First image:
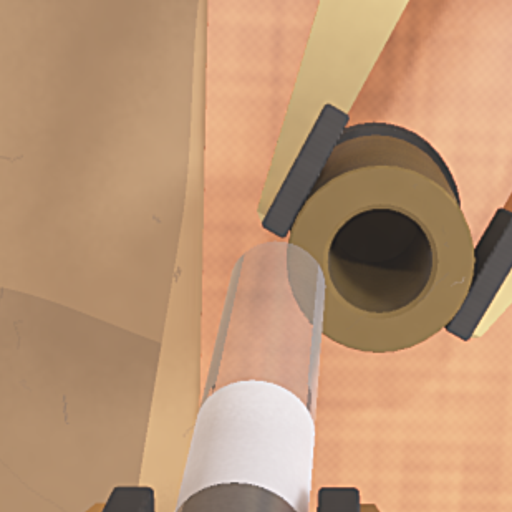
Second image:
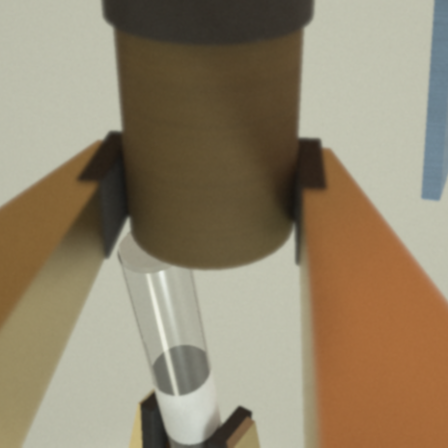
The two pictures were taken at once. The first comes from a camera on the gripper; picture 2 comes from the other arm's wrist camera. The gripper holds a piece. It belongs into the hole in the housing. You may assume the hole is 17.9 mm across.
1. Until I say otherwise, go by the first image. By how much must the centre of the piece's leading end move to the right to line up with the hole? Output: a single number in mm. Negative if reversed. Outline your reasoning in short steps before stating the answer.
Leading end at (277, 283), hole at (380, 262)
Gap along the axis ≈ 12.4 mm
Pushed straight in, it lands at (281, 266)
Its miss has a component of 98.5 px to the left
Scale that way ≈ 5.89 px/mm
Offset = 98.5 / 5.89 = 16.7 mm
Answer: 16.7
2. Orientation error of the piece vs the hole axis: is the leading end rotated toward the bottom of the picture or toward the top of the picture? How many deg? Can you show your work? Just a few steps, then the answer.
Leading end at (277, 283)
50 mm back along its center line: (252, 449)
If it were straight, that would be at (256, 379)
The difference has a component of 72.5 px toward the bottom of the picture
At about 7.61 px/mm, that's 72.5 / 7.61 = 9.5 mm
Its tail end leans asin(9.5 / 50) = 11° that way, so its leading end points toward the top of the picture
Answer: 11 degrees up
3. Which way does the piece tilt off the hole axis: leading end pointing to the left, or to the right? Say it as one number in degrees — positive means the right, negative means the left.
1
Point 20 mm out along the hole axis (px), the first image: (383, 290)
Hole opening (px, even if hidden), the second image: (212, 221)
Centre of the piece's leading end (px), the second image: (151, 243)
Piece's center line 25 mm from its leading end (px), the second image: (169, 317)
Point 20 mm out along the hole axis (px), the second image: (214, 300)
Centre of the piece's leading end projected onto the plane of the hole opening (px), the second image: (148, 195)
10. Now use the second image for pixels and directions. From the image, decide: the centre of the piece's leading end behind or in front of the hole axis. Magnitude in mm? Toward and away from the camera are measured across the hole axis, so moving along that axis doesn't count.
11.0 mm behind
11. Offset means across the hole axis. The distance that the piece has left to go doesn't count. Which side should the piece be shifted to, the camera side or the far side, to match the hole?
The camera side, 11.0 mm.
